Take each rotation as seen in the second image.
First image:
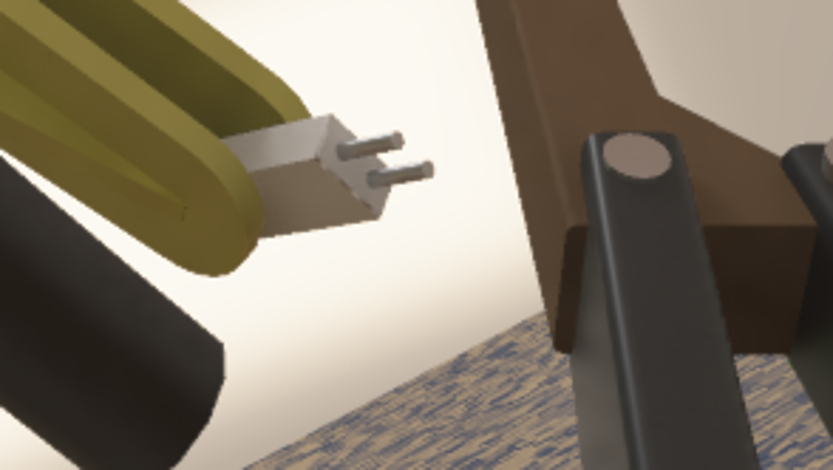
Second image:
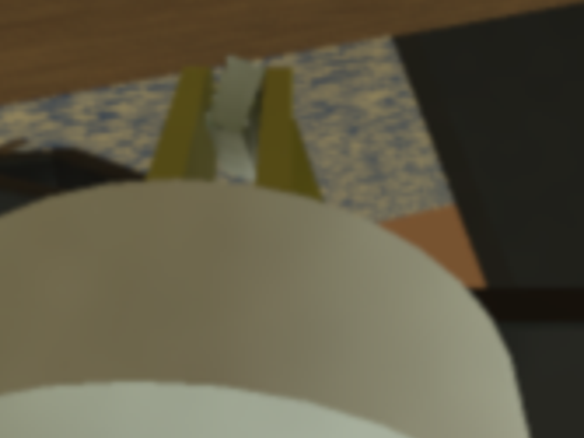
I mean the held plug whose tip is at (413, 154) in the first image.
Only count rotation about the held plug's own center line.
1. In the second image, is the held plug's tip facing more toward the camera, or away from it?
away
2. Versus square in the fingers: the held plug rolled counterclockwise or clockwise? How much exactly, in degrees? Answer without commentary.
clockwise, 18°
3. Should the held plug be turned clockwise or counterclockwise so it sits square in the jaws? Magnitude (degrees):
counterclockwise, 18°
